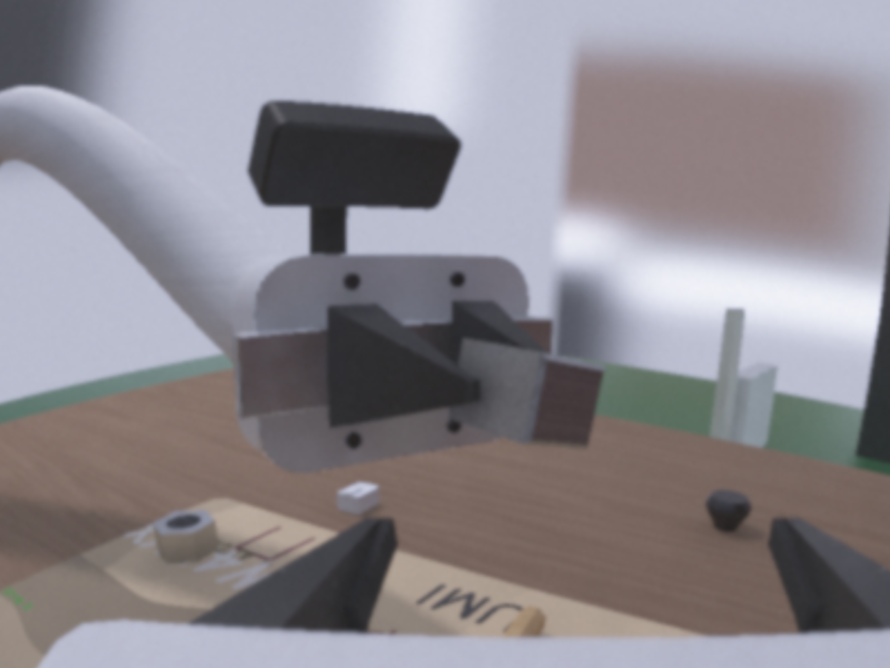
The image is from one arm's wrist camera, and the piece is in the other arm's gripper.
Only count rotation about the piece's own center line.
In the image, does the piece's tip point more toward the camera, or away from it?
toward

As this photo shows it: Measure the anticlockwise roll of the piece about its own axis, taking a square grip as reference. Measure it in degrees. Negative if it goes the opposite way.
-11

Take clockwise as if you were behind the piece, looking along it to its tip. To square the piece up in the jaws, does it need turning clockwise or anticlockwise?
clockwise

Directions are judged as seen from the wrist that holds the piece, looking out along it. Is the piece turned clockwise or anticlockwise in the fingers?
anticlockwise

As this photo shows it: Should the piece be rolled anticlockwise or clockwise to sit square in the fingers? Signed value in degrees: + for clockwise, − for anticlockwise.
-11
